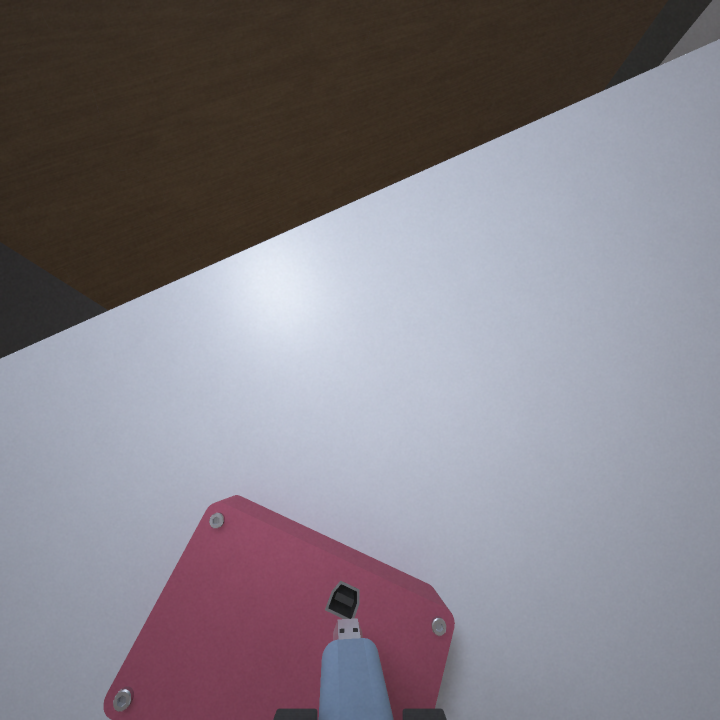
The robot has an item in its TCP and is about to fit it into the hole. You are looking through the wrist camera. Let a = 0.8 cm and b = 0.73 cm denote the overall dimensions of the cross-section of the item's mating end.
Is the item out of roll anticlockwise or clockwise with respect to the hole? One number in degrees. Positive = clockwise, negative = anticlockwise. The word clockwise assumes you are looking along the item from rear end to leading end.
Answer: -23
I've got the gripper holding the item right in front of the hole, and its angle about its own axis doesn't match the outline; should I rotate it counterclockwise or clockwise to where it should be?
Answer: Rotate it 23° clockwise.
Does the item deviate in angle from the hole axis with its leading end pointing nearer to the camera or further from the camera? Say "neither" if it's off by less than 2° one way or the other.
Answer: neither
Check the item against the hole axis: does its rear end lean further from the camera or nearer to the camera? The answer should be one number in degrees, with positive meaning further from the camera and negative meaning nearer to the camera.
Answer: 1
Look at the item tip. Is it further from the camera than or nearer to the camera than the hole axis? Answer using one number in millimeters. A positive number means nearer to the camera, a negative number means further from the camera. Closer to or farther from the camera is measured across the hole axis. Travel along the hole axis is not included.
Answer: -0.6
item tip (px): [347, 634]
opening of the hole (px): [344, 600]
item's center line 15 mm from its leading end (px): [350, 674]
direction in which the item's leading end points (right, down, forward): [-0.09, 0.31, 0.95]
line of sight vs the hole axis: 21°
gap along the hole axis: 18.4 mm
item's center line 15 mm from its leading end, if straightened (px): [349, 673]
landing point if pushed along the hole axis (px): [346, 602]
